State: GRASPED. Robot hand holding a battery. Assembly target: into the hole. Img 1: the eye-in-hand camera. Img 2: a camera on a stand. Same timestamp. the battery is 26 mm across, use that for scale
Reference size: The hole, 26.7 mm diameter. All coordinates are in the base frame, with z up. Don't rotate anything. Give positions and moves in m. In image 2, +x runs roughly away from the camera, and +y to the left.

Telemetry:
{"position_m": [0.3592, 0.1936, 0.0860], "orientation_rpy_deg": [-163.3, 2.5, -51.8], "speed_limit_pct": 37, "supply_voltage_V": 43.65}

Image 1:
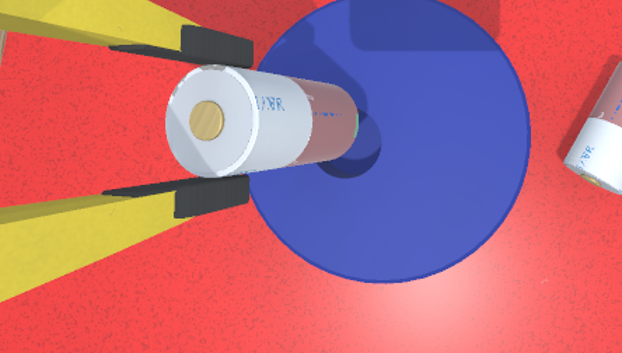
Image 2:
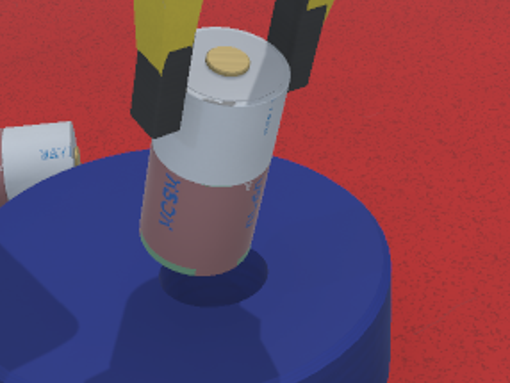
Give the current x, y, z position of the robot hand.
[0.3592, 0.1936, 0.0860]
